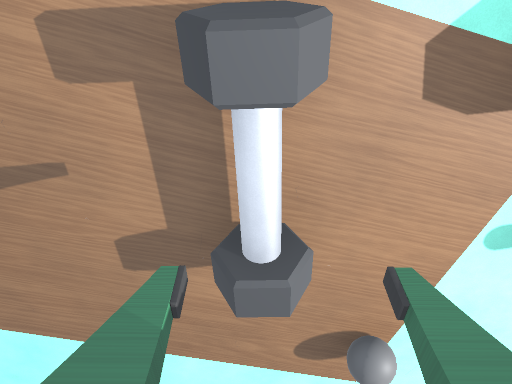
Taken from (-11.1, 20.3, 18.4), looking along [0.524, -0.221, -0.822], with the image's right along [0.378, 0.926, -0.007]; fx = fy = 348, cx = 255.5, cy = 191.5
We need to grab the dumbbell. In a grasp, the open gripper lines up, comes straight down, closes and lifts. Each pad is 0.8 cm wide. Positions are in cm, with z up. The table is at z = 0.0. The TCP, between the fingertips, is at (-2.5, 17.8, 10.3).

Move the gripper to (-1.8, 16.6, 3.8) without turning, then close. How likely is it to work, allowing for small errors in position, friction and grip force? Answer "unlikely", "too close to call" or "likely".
unlikely

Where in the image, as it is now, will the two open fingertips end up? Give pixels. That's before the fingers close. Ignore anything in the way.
(192, 191) and (324, 192)

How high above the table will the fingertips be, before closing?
3.8 cm

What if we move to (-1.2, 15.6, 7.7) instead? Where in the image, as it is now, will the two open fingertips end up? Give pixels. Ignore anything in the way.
(165, 259) and (319, 260)

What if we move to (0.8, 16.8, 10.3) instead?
(203, 332) and (372, 333)

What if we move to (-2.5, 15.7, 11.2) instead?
(125, 309) and (327, 310)

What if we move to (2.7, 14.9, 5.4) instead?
(199, 278) and (321, 279)

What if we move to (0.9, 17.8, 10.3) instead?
(228, 327) and (400, 328)

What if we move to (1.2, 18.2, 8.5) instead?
(242, 294) and (397, 295)

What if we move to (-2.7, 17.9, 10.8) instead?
(183, 279) and (389, 280)

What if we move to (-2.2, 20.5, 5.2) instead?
(262, 175) and (412, 176)
